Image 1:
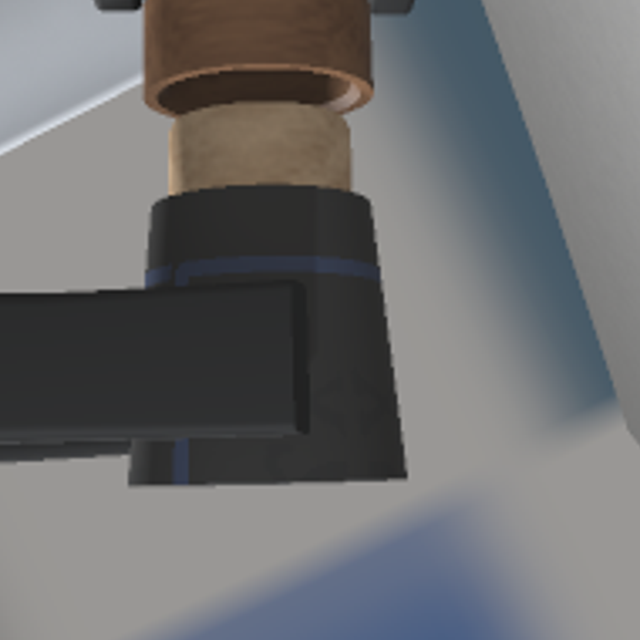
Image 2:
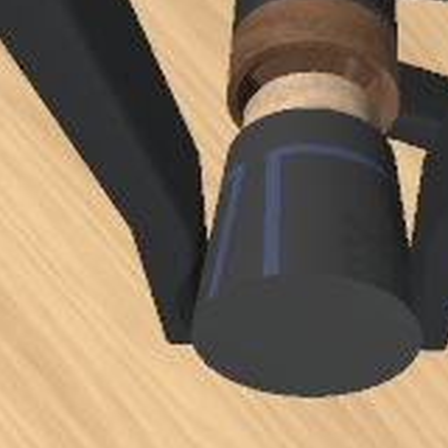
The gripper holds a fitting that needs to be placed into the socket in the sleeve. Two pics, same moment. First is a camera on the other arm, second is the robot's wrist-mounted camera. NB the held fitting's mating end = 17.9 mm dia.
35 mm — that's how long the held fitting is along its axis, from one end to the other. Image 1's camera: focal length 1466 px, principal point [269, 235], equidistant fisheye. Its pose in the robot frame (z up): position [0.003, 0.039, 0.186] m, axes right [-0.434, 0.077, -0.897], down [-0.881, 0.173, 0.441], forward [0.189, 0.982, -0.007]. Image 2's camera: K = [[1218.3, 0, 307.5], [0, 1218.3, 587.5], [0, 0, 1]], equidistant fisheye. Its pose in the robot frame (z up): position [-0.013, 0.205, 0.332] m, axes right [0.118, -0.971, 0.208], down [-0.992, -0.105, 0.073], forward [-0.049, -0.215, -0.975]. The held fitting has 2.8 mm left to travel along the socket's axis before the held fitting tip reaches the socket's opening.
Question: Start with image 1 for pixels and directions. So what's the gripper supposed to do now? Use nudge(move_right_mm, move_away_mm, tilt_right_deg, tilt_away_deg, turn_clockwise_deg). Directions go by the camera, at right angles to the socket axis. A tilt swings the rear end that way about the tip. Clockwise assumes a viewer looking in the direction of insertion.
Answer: nudge(0.0, 0.0, 0, 0, 0)
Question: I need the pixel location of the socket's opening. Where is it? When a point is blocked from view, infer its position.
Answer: [258, 97]
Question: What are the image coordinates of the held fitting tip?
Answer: [259, 124]
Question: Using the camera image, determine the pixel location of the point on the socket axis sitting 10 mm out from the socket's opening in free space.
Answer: [260, 196]
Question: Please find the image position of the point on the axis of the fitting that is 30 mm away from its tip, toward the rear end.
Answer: [266, 431]
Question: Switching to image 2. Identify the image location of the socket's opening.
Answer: [312, 102]
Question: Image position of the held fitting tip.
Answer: [312, 117]
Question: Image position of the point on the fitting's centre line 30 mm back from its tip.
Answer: [307, 304]
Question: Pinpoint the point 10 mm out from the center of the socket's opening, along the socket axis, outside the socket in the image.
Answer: [311, 158]
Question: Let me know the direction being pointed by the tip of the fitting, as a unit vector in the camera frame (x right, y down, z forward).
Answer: [0.02, -0.93, 0.36]
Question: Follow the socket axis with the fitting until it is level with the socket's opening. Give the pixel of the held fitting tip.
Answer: [312, 102]
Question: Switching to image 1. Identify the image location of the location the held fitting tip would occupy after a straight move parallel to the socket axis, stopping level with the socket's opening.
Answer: [258, 97]
